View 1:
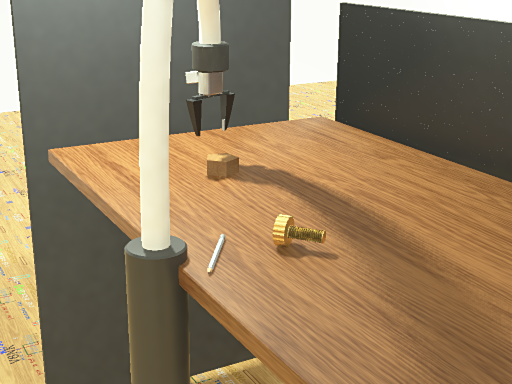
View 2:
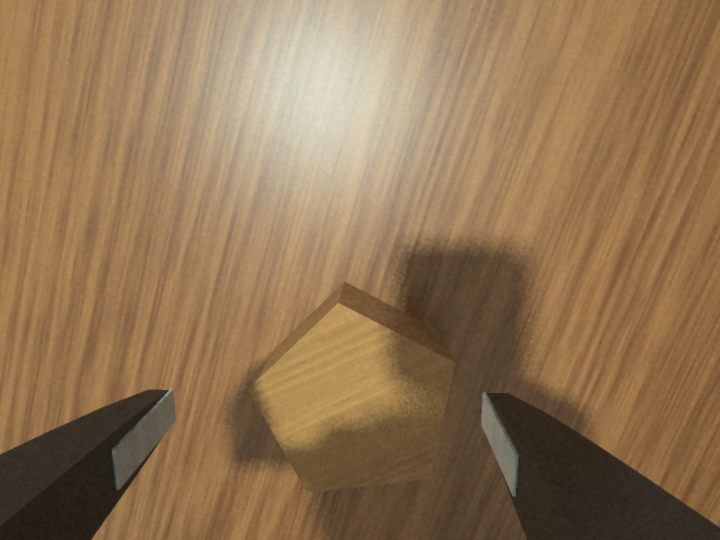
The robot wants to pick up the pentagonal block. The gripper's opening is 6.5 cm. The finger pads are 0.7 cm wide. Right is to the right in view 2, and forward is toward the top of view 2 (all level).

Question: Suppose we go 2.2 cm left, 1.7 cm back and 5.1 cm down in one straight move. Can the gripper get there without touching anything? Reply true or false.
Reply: false
